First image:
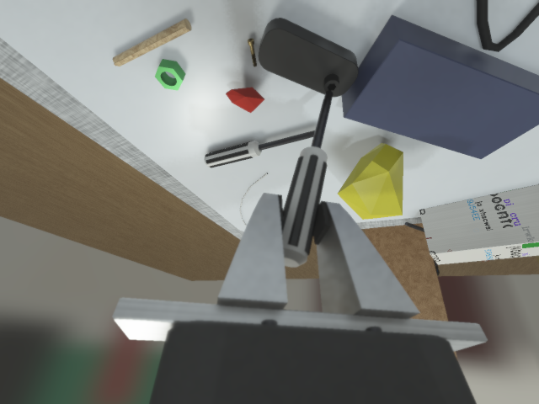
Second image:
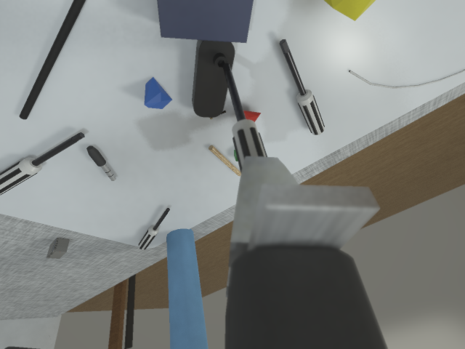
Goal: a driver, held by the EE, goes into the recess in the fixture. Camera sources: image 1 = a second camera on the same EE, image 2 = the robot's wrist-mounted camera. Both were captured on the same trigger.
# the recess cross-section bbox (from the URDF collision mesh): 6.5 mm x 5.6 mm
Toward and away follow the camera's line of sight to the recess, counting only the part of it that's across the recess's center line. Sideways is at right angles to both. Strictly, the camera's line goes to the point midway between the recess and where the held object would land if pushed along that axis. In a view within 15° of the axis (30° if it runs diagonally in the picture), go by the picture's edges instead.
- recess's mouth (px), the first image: (331, 87)
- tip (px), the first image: (329, 93)
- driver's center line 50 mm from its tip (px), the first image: (317, 139)
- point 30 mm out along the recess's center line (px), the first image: (333, 115)
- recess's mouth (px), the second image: (221, 63)
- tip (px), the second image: (226, 66)
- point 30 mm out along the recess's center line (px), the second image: (229, 81)
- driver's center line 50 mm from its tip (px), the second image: (238, 110)
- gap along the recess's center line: 3 mm
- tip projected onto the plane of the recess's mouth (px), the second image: (225, 64)
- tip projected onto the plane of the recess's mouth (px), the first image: (329, 91)

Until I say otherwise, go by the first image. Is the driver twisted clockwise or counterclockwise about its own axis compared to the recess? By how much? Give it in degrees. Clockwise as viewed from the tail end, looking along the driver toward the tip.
Hard to tell from this view: somewhere between 15.0° clockwise and 16.0° counterclockwise. A closer look or another angle would help.

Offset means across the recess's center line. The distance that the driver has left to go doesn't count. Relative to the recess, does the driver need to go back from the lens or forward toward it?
Forward toward the lens, 3 mm.

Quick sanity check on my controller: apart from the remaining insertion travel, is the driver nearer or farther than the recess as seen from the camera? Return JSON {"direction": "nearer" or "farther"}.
{"direction": "farther"}

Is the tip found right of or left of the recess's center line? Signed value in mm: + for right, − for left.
-2

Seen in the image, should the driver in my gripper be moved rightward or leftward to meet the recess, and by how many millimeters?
Rightward, 2 mm

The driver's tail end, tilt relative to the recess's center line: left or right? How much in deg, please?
left, 9.3°

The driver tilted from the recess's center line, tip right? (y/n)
yes

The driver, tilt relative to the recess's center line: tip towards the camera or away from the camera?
away

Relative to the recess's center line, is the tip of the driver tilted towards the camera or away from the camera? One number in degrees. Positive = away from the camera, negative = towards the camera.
6.4

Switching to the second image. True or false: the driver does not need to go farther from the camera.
True

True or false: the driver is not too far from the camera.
False
